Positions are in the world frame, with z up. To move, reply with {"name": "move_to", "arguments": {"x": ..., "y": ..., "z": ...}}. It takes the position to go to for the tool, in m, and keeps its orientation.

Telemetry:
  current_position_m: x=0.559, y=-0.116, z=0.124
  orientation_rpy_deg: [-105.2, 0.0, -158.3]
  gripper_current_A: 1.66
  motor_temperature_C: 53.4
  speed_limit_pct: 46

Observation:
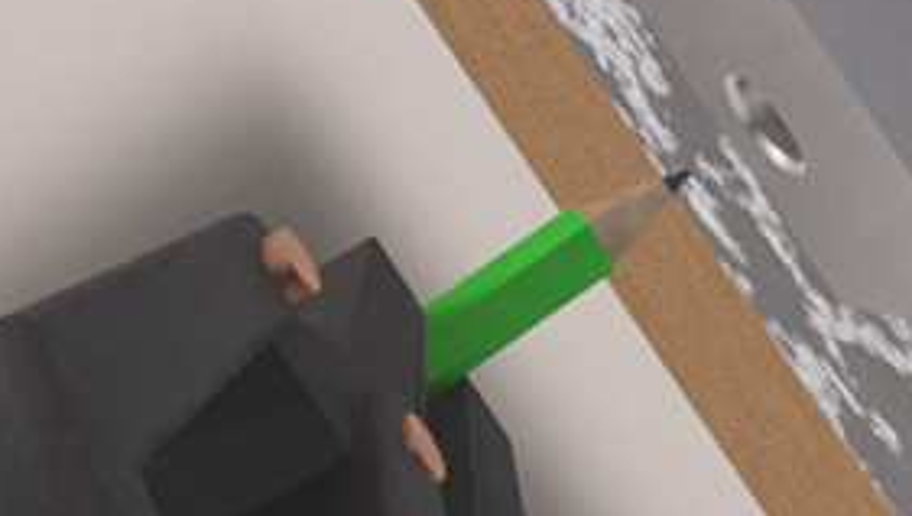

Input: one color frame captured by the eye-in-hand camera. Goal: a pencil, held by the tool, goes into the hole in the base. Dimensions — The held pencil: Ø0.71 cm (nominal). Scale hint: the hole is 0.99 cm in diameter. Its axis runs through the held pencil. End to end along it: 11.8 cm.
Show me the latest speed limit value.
46%

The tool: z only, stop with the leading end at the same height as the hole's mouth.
{"name": "move_to", "arguments": {"x": 0.559, "y": -0.116, "z": 0.114}}
